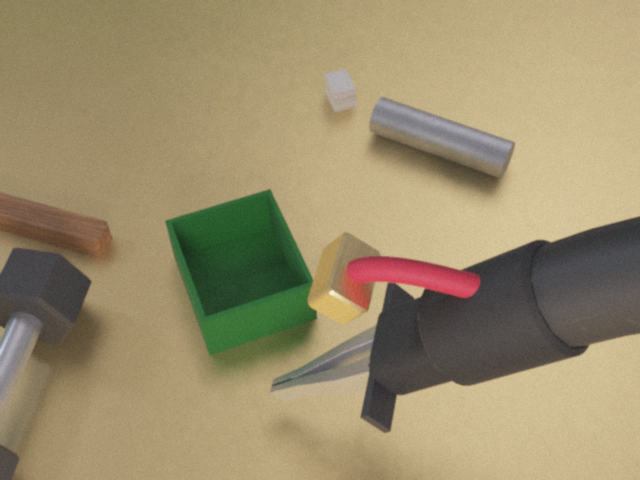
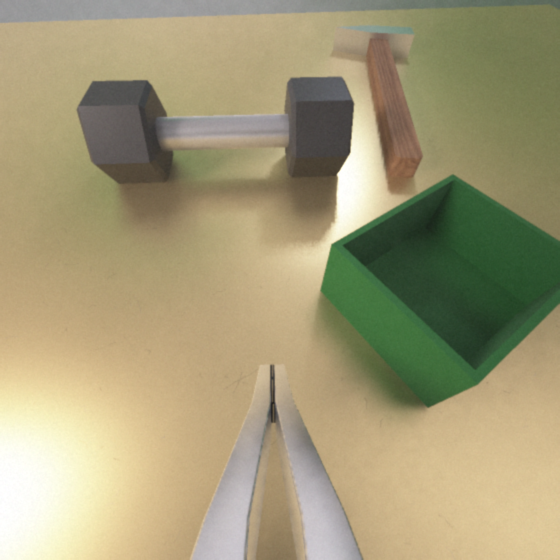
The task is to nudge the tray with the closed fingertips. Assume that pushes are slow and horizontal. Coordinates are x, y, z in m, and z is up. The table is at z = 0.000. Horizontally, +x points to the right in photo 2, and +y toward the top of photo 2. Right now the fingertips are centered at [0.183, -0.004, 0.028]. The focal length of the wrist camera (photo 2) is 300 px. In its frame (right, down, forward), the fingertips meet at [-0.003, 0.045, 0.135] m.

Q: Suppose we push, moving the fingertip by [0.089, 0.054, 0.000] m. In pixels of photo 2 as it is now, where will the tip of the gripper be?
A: [434, 281]

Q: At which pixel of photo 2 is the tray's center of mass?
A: [437, 284]

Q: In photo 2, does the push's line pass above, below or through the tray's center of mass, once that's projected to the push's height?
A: Through it

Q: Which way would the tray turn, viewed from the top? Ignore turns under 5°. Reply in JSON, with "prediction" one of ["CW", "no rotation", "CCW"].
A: {"prediction": "no rotation"}

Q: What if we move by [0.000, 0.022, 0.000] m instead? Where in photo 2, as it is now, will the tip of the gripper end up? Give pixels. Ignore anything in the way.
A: [273, 334]

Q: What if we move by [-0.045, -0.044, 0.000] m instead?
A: [148, 500]

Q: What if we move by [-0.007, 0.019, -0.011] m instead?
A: [258, 347]

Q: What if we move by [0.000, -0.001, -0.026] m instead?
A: [272, 396]
